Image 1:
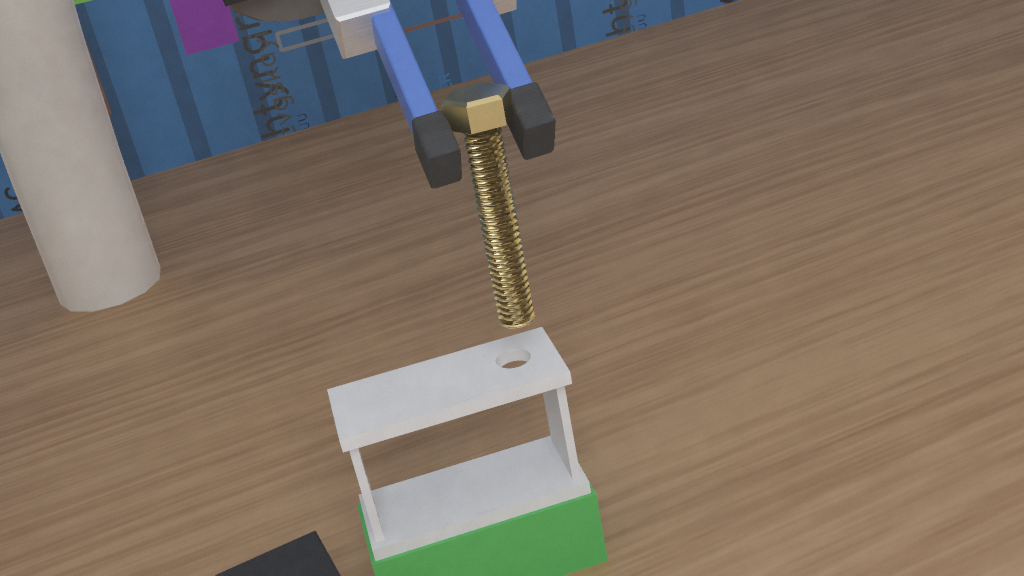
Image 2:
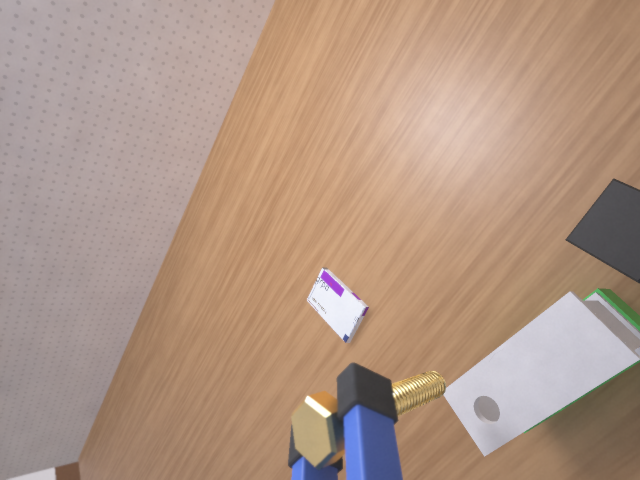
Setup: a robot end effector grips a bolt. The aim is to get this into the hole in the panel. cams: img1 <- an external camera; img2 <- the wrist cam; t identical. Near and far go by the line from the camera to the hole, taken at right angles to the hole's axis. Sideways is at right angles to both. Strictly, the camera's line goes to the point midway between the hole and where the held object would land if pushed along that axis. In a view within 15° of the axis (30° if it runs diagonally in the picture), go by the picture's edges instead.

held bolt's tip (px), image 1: [517, 320]
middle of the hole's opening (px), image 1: [513, 358]
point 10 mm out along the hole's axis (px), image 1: [508, 334]
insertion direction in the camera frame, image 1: [0.17, 0.87, 0.47]
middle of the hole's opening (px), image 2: [486, 409]
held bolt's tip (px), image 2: [434, 383]
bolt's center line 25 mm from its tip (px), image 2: [403, 396]
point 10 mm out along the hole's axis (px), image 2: [477, 414]
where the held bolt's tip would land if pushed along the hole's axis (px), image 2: [460, 375]
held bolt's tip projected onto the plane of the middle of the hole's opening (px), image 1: [529, 383]

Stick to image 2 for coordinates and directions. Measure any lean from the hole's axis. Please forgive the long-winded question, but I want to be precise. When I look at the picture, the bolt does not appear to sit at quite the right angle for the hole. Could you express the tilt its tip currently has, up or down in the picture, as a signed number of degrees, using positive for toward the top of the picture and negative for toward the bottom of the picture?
+2°

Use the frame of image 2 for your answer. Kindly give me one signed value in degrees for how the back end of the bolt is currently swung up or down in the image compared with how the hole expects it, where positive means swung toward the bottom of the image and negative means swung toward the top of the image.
+2°

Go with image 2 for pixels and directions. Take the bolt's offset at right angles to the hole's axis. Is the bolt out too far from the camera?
Yes

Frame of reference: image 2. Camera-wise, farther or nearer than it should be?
Farther

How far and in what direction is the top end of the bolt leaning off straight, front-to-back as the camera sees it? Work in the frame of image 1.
2° away from the camera

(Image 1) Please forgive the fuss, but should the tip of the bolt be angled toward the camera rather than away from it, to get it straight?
No

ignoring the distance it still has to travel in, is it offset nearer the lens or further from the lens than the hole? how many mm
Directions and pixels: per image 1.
nearer the lens, 17.8 mm

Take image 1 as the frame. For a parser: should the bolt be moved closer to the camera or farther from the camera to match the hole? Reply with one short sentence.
It should be moved farther from the camera.
